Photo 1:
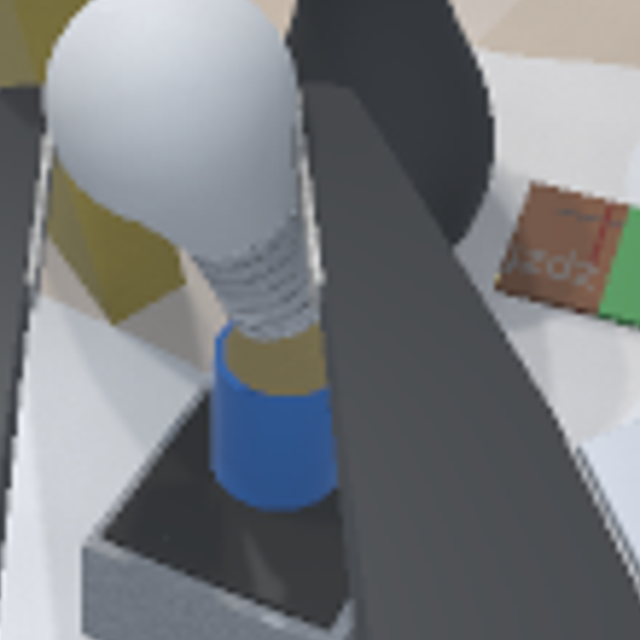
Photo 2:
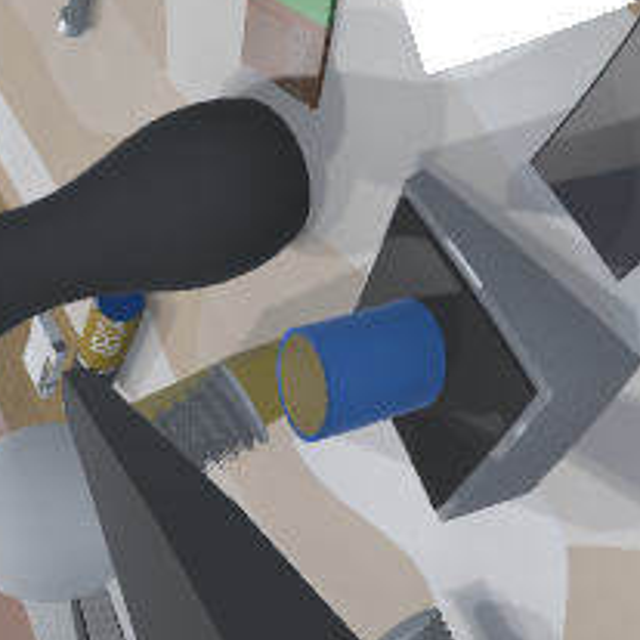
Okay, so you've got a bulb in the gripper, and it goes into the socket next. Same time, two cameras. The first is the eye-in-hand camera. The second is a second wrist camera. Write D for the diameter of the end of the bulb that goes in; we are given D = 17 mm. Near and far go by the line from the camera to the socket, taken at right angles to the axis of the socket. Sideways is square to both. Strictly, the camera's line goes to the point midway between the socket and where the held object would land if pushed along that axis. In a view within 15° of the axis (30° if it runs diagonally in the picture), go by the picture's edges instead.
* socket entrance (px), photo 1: (285, 351)
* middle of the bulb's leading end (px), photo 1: (288, 297)
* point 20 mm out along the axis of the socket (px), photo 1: (292, 244)
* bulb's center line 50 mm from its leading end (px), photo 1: (120, 13)
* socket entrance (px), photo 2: (302, 385)
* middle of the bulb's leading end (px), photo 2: (245, 400)
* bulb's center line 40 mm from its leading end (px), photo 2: (31, 522)
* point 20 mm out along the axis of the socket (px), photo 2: (192, 410)
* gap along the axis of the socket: 11 mm
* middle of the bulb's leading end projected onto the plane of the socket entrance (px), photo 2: (303, 386)
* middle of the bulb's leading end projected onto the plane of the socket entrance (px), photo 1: (284, 353)

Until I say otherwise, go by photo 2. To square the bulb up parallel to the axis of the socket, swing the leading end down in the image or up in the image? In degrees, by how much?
down, 21 deg

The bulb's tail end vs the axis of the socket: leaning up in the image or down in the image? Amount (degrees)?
down, 21 deg

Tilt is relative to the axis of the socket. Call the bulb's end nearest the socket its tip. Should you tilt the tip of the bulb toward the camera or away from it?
away

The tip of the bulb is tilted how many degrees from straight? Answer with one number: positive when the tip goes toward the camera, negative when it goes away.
+15°

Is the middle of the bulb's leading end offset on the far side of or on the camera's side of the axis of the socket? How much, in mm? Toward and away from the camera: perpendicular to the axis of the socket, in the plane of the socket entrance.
0 mm

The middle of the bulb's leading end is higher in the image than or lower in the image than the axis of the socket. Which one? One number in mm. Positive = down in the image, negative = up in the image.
0
